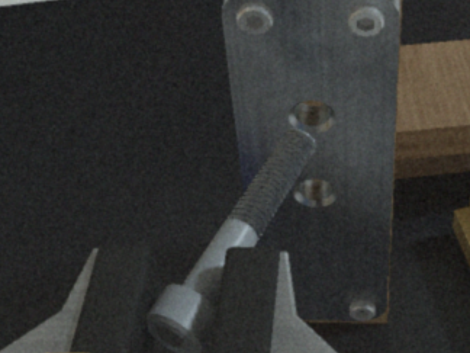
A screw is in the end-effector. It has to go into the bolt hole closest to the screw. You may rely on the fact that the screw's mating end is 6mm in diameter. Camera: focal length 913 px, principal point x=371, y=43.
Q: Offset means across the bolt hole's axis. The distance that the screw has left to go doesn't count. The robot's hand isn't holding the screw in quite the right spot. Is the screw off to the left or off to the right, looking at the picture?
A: It's off to the left.
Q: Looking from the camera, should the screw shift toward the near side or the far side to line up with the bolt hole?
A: Far side
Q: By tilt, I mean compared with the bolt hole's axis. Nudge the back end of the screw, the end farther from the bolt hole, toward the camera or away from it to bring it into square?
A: Toward the camera
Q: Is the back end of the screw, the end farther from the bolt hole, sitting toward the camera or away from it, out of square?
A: Away from it
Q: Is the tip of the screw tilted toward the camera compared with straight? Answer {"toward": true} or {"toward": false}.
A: {"toward": true}
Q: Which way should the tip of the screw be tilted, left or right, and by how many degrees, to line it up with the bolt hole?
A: Left, 23 degrees
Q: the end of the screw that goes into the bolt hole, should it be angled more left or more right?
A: left
